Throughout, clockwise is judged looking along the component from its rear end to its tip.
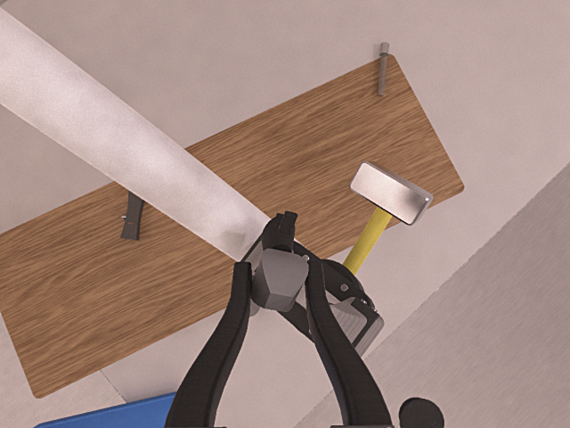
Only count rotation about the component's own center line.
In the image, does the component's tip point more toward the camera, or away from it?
away
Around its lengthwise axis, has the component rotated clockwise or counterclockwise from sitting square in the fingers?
clockwise
